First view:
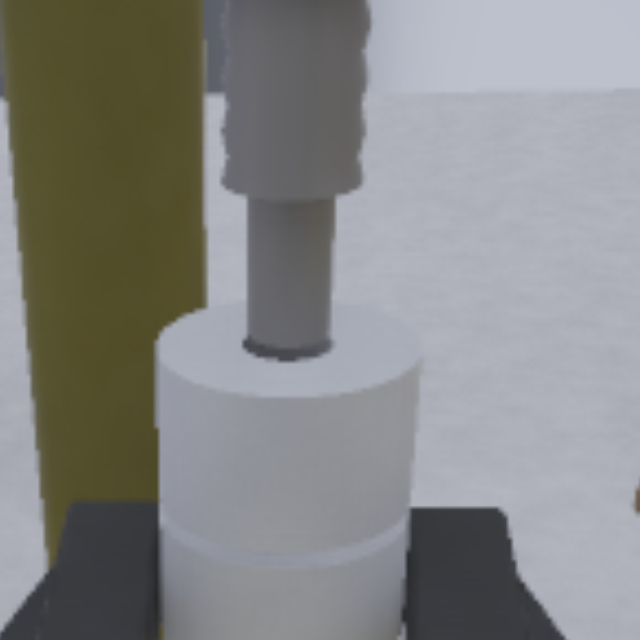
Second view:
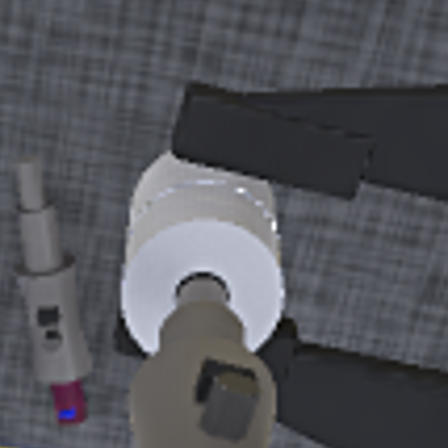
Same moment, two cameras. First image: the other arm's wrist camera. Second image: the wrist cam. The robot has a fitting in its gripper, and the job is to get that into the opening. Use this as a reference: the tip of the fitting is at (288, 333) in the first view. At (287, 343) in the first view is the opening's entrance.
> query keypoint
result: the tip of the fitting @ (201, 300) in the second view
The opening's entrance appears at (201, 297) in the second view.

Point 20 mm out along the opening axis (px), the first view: (294, 75)
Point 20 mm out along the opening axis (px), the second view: (201, 368)
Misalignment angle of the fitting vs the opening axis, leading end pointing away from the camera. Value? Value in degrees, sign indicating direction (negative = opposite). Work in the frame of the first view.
0
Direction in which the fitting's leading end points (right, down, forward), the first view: [0.04, 0.85, 0.52]
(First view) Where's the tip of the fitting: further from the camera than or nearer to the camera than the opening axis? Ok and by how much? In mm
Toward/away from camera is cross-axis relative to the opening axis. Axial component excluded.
0.0 mm
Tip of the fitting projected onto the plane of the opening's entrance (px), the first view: (287, 343)
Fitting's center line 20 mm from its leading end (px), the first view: (295, 62)
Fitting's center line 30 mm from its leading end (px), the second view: (201, 412)
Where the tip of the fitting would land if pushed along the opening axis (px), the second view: (201, 297)
